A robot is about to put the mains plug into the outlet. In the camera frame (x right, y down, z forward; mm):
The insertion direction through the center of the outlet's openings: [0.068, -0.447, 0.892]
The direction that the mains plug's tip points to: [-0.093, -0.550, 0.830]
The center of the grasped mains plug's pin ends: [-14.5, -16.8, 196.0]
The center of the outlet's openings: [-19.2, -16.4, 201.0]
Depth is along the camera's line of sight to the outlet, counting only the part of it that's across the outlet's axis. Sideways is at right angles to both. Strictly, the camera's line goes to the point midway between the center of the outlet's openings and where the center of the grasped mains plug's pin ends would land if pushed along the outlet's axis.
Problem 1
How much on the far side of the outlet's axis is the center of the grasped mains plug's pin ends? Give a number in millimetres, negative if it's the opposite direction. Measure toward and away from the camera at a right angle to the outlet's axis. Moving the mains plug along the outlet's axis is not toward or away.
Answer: -4

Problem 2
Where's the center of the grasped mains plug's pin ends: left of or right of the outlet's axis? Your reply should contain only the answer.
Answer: right

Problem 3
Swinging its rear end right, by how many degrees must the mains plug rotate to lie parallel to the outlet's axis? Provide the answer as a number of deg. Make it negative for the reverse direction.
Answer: -11

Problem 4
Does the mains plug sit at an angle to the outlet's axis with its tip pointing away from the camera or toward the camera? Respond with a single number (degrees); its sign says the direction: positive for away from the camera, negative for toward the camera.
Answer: -3
